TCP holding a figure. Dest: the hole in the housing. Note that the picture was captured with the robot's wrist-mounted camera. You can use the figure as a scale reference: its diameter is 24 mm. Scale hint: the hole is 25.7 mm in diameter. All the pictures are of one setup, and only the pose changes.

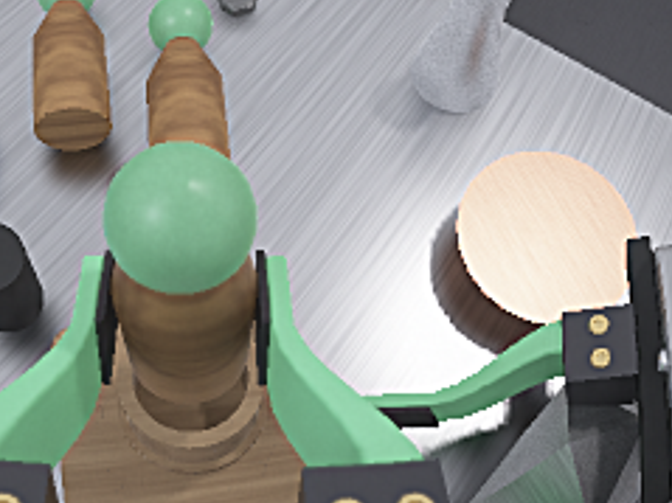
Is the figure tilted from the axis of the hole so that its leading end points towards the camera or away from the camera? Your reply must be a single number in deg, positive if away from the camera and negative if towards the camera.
0
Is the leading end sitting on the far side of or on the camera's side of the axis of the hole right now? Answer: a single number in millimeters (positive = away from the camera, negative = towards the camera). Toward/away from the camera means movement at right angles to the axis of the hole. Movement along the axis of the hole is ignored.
0.0
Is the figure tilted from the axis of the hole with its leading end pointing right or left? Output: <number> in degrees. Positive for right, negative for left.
0
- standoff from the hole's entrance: 21.7 mm

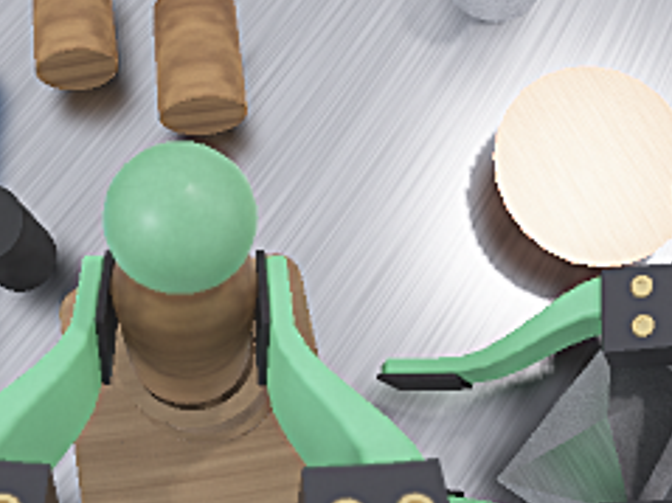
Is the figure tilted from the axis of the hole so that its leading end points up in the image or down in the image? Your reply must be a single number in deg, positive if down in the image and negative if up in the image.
+8
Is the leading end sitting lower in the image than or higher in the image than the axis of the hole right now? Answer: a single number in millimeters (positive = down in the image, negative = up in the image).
+0.6
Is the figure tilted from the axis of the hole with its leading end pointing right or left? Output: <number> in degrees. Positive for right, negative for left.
-7
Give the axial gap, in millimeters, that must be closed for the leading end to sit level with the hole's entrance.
Unclear from nearly end-on: about 0 to 12 mm. A look from the side would help.

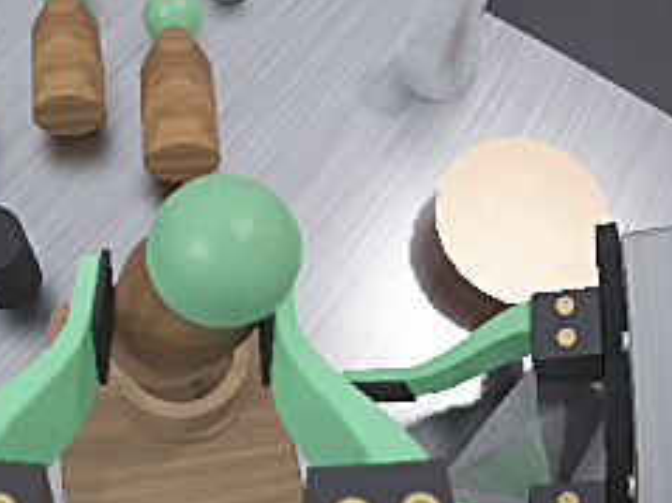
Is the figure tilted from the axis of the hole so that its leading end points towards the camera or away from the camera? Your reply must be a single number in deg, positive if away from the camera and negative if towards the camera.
+8
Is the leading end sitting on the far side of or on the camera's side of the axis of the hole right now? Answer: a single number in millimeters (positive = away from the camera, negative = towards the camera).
-4.2
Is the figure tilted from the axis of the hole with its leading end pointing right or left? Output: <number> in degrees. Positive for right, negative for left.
-10
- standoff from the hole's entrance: 31.5 mm

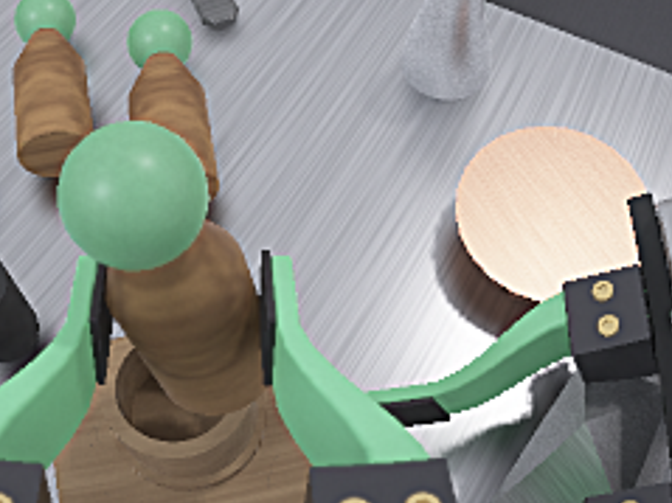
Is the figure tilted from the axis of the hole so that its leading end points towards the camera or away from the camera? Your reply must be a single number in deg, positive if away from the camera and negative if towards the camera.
-5
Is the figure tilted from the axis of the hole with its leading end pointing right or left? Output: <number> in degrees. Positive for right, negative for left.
+5
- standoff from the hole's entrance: 14.6 mm

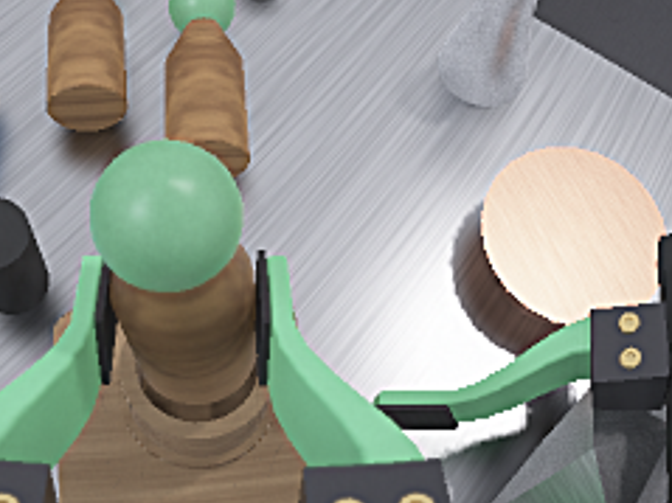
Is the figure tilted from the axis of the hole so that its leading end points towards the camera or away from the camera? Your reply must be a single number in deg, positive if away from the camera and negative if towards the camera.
0
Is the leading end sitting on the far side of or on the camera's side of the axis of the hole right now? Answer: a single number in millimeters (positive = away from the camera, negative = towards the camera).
0.0
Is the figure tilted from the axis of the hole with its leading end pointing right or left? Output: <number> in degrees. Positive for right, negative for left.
+4
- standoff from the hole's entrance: 10.8 mm

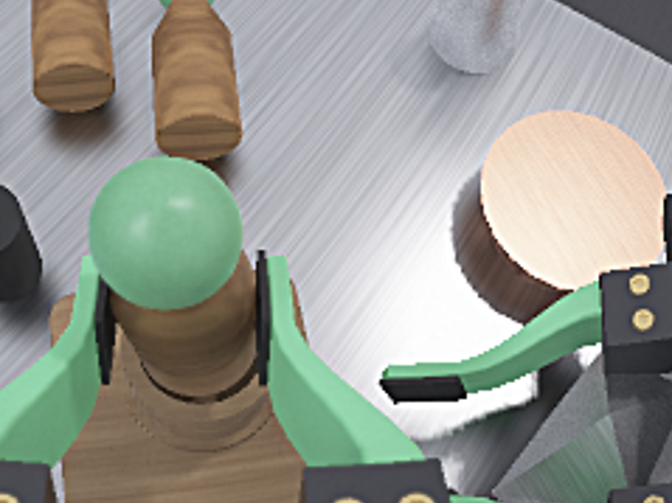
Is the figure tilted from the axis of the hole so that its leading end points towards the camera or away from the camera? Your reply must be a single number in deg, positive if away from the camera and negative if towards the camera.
+3
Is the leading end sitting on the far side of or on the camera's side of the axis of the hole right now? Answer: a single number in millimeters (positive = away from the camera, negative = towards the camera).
-0.1
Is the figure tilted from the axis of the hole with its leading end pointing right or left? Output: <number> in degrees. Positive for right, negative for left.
+4
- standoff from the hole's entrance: 3.8 mm

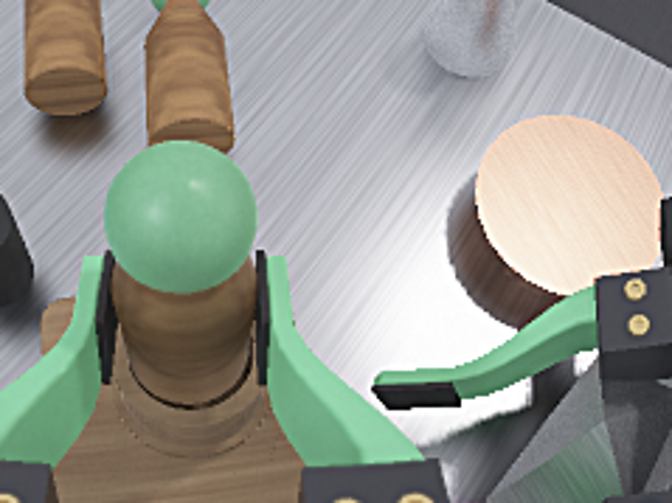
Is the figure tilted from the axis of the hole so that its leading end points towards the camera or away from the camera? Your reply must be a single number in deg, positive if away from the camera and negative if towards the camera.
0
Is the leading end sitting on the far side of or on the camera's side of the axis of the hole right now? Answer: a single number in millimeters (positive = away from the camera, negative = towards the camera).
-0.4
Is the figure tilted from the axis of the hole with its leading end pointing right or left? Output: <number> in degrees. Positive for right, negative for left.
0
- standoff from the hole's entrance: 2.6 mm

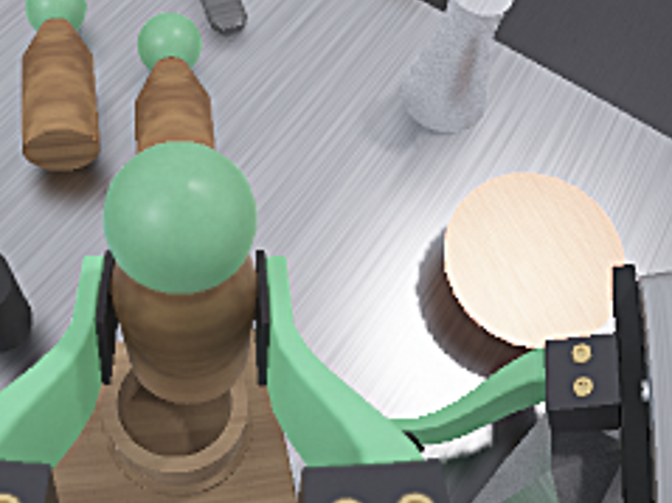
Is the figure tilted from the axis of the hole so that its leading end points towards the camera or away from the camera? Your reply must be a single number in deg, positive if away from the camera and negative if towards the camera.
0
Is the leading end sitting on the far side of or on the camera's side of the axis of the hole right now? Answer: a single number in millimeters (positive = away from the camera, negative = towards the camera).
+4.6
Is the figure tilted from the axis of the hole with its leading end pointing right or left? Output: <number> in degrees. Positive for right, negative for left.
0
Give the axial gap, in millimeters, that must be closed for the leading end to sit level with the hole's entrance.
Unclear from nearly end-on: about 11 to 32 mm. A look from the side would help.
